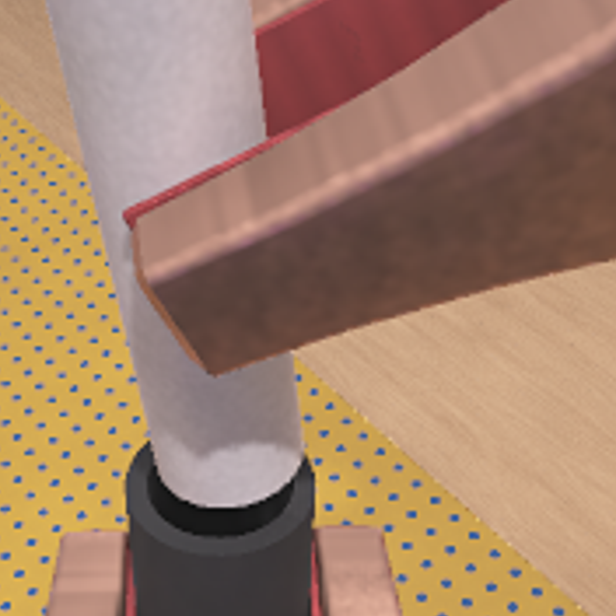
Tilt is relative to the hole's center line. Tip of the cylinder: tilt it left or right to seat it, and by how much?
Left by 7°

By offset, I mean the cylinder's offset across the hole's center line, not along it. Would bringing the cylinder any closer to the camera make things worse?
Yes

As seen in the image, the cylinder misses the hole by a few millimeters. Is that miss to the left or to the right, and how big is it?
To the right, 0.8 mm

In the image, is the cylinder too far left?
No

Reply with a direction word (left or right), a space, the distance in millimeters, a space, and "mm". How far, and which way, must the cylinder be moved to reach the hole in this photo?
left 0.8 mm
